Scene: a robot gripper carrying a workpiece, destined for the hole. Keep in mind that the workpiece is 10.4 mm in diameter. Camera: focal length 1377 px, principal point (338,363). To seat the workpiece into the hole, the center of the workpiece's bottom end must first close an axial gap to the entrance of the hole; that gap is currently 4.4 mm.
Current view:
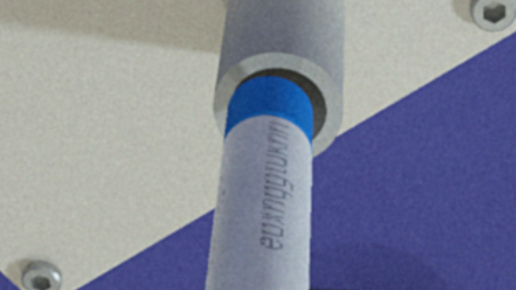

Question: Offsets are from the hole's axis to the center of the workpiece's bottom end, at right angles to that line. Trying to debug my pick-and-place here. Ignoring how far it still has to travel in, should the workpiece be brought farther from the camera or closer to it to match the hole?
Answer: Farther

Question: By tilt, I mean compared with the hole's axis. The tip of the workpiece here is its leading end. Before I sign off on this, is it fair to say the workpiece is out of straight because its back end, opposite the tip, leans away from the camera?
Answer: No

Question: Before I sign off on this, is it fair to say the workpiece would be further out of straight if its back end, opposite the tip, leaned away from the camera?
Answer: No

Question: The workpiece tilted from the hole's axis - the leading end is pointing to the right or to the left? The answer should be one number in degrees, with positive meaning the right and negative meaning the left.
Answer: 0

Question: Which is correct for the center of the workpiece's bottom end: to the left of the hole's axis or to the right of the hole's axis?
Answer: left
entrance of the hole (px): (278,110)
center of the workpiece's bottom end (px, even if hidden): (270,110)
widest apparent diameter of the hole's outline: 97 px
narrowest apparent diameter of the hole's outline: 83 px
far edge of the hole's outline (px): (274,151)
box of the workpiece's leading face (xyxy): [235, 79, 304, 140]
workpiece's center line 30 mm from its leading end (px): (259,254)
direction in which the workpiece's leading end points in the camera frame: [0.00, -0.64, 0.76]
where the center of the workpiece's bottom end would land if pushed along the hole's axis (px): (271,91)
